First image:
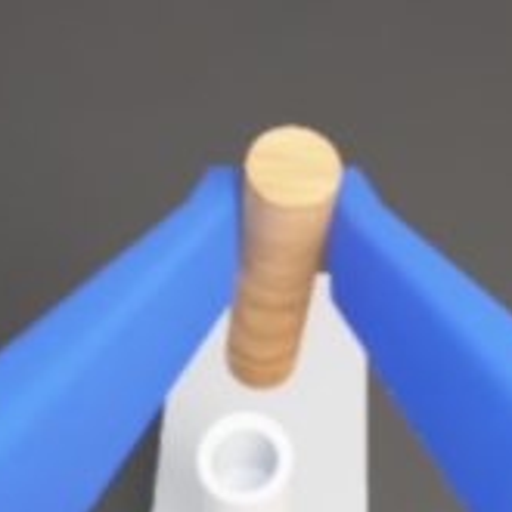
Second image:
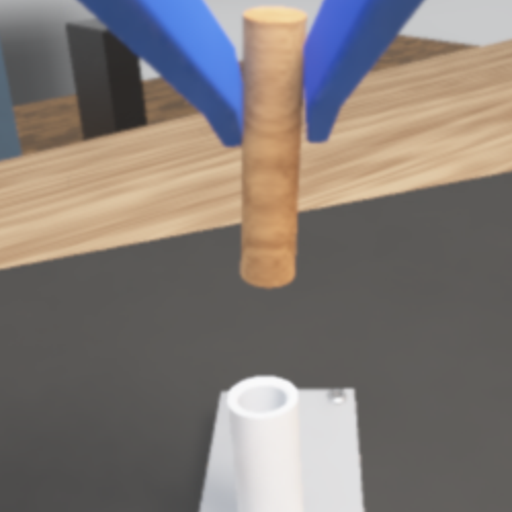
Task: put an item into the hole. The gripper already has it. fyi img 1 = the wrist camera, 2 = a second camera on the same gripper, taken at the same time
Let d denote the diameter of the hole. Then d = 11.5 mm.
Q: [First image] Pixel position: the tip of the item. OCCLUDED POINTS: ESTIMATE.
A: (261, 355)
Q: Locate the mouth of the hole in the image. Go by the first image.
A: (245, 457)
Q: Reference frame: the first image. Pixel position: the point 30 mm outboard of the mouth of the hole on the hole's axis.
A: (242, 367)
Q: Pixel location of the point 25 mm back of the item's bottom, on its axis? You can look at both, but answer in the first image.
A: (274, 278)
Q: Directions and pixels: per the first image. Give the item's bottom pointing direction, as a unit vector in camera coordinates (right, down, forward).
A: [-0.09, 0.66, 0.75]
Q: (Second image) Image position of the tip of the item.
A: (267, 273)
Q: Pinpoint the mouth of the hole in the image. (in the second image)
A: (262, 396)
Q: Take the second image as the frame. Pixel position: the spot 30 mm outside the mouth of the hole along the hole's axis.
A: (254, 276)
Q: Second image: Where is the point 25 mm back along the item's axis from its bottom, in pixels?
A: (270, 163)
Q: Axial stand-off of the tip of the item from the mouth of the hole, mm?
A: 30 mm
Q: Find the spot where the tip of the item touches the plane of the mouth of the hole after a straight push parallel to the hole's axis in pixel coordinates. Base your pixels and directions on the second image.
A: (275, 390)
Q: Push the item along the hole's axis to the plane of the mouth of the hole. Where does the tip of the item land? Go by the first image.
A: (261, 444)
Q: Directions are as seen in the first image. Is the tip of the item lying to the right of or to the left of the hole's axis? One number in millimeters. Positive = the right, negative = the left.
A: +3
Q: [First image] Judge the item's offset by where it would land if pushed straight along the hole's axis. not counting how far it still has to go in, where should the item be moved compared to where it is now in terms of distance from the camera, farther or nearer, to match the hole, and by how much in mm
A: nearer, 2 mm
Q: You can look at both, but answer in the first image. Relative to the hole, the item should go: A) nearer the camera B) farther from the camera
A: A
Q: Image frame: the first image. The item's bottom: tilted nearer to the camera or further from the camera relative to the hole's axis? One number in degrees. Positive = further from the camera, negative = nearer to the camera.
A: +5.5
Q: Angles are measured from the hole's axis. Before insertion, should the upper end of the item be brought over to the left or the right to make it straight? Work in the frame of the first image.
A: left
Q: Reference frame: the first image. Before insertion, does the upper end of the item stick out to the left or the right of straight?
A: right
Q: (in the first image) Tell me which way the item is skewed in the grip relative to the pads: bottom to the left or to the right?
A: Left
